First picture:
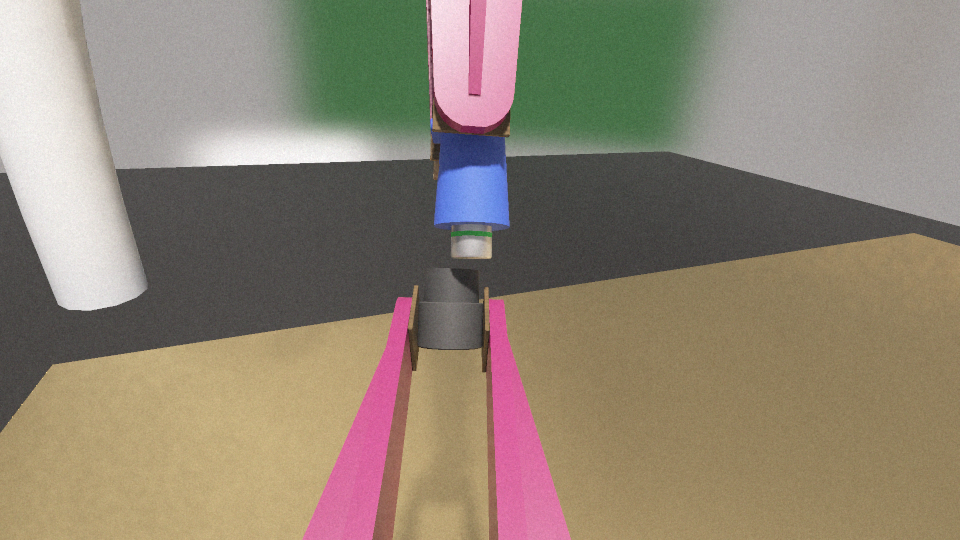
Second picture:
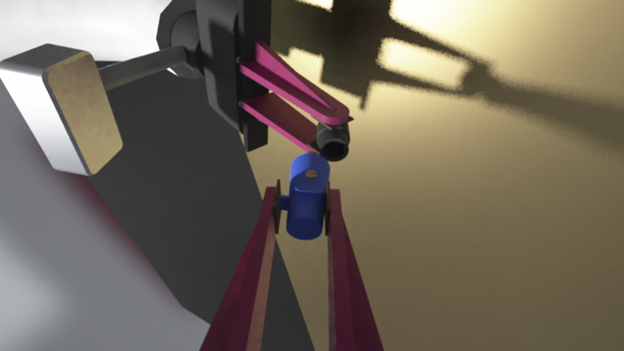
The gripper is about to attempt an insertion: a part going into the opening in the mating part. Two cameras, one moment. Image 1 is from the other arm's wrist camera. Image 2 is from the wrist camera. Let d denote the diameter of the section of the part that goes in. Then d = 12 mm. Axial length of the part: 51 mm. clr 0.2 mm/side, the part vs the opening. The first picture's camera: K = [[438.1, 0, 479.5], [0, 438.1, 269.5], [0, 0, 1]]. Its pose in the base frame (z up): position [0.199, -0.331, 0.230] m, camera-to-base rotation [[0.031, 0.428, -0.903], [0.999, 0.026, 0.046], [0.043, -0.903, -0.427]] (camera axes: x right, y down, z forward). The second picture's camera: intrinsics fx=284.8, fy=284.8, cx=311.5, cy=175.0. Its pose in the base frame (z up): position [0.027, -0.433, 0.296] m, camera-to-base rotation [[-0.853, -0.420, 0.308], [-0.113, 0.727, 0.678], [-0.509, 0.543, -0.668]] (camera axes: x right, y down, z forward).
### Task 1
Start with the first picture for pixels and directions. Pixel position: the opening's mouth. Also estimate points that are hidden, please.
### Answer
(452, 270)

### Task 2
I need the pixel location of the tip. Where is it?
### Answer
(471, 258)

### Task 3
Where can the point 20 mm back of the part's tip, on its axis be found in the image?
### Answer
(472, 189)

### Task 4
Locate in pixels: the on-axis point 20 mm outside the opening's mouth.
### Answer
(453, 208)

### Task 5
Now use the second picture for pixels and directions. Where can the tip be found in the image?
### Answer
(311, 158)

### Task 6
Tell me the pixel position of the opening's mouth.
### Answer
(333, 150)

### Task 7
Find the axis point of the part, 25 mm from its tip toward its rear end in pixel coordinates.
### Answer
(308, 188)

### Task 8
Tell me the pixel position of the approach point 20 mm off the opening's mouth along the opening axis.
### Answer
(335, 173)

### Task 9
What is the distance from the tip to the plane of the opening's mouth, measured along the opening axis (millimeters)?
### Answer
2.8

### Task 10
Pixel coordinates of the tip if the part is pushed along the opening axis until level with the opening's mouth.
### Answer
(311, 155)

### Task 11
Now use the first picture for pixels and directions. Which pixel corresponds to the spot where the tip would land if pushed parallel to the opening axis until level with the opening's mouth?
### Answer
(471, 267)

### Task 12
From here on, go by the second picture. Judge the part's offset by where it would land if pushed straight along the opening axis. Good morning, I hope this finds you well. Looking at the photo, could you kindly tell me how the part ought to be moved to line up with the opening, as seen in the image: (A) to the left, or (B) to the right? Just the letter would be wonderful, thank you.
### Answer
B

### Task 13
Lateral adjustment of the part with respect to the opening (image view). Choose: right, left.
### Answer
Right

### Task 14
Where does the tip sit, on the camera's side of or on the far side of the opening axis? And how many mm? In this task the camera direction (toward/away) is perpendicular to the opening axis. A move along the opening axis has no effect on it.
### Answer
3.9 mm to the far side

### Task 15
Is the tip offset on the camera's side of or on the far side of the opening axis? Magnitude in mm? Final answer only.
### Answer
3.9 mm to the far side

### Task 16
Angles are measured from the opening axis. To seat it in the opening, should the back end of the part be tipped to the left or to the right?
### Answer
right

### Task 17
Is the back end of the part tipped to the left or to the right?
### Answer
left

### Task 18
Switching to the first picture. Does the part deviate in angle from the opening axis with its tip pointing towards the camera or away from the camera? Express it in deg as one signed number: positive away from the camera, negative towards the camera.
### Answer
2
